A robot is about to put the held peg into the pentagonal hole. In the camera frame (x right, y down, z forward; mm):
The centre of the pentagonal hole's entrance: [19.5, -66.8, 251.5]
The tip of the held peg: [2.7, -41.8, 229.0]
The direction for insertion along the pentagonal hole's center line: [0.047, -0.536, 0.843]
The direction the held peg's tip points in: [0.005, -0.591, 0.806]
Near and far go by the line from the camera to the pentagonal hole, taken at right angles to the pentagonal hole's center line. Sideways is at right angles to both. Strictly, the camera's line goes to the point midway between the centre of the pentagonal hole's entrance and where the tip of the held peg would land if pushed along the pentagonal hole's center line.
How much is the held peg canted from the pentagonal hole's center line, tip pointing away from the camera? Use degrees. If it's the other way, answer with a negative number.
-4

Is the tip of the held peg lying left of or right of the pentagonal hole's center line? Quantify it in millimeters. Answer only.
Left, 15 mm

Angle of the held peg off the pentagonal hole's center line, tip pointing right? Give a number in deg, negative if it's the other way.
-2

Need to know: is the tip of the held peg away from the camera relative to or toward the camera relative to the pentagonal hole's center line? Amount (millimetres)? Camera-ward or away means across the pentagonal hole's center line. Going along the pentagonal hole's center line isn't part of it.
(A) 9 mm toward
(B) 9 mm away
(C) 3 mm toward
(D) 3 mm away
B
